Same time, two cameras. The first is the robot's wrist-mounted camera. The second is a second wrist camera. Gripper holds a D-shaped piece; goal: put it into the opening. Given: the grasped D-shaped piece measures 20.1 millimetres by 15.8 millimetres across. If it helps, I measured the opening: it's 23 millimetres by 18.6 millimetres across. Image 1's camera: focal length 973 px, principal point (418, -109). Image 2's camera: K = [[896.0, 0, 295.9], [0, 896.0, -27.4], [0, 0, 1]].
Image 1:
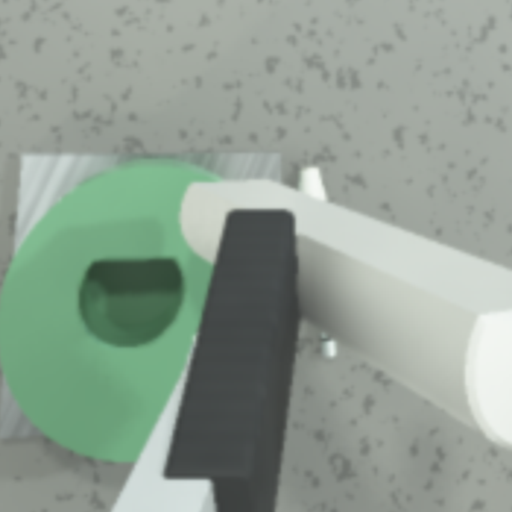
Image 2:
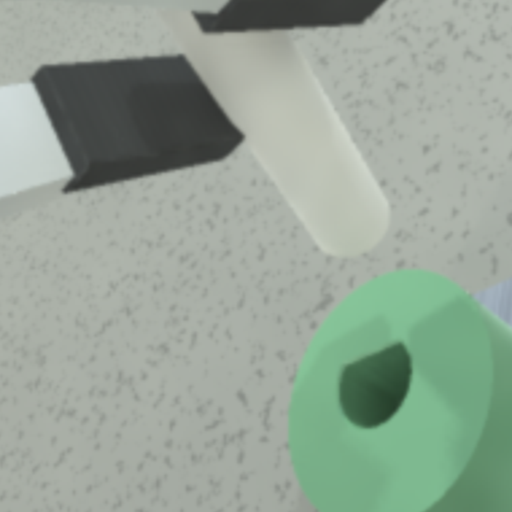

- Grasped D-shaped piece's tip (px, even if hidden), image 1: (226, 209)
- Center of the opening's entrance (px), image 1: (131, 293)
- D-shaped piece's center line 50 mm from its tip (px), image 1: (338, 263)
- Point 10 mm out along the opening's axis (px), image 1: (129, 303)
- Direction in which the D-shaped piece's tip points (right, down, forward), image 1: [-0.53, 0.10, 0.84]
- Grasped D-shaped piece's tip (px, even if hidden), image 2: (352, 222)
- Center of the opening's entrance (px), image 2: (372, 379)
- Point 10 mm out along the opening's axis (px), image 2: (348, 363)
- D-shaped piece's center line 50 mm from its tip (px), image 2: (274, 100)
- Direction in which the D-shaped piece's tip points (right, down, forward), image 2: [0.37, 0.69, 0.62]
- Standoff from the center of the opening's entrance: 31.0 mm
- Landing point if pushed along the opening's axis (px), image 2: (424, 278)
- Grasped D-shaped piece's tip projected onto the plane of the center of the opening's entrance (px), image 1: (220, 194)
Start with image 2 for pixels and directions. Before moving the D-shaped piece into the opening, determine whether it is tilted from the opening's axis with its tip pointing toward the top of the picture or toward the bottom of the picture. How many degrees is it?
Down, 11 degrees
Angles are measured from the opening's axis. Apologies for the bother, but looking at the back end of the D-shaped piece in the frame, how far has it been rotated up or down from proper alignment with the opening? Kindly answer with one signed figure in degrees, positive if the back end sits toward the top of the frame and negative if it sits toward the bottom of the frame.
+11°
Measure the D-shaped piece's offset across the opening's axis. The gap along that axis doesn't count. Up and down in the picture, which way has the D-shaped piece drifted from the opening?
Up
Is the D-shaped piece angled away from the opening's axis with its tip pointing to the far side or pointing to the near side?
Far side
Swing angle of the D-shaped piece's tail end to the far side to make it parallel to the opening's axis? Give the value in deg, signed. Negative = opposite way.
15
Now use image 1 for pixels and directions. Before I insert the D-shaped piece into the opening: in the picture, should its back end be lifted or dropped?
Lifted
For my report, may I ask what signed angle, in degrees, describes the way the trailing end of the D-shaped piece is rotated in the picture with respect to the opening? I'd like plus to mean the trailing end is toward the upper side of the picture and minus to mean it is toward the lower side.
-4°
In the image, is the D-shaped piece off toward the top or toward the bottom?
Top
